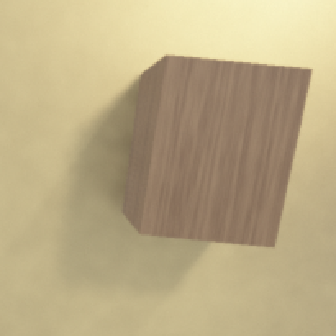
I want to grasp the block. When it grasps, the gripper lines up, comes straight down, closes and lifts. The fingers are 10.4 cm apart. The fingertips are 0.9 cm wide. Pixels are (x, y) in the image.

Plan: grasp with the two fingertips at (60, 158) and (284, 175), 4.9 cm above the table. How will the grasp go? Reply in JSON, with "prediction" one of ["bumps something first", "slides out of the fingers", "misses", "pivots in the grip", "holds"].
{"prediction": "holds"}
